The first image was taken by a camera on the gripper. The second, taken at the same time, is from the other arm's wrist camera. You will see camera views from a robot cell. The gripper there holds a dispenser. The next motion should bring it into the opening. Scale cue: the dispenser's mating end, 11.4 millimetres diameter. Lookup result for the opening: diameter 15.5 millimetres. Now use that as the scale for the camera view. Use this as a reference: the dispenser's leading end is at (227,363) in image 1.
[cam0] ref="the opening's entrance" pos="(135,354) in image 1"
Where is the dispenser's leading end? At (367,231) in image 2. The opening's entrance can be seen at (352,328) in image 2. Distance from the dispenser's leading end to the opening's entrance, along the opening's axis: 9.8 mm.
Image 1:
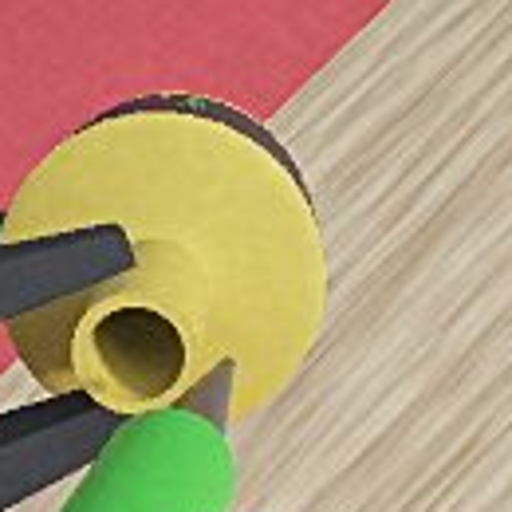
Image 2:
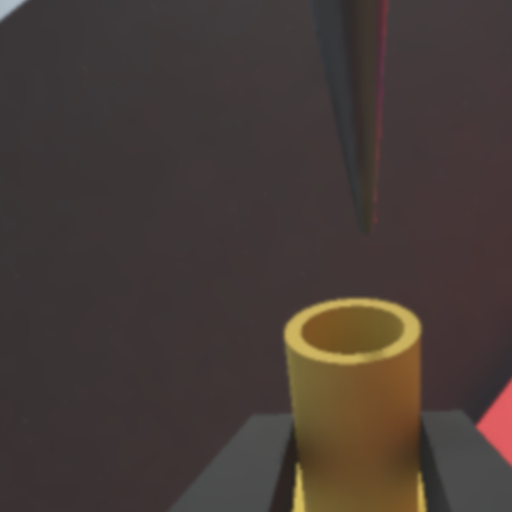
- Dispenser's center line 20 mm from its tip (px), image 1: (202,411)
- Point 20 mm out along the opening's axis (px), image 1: (121,398)
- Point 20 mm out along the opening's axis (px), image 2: (345,195)
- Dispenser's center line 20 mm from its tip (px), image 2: (356,103)
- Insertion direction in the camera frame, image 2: [0.02, 0.86, 0.51]
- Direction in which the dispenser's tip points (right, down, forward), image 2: [0.05, 0.78, 0.63]
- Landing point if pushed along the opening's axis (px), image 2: (369,287)
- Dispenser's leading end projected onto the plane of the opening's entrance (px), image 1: (229,344)

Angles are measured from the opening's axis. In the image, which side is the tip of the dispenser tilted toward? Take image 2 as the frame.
Right

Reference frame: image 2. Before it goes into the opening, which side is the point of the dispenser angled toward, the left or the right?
It's angled toward the right.

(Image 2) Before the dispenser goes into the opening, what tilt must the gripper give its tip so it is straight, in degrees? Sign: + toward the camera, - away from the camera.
+8°

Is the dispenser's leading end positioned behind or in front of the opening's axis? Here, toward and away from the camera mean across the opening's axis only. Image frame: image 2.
Behind

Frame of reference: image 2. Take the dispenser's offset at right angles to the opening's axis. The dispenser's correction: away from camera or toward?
Toward the camera.

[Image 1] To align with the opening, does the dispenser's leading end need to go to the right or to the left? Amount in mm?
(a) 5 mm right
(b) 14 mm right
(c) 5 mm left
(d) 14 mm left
d

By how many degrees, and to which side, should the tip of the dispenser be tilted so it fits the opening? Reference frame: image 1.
8° to the left

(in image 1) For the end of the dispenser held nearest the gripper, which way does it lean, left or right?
left
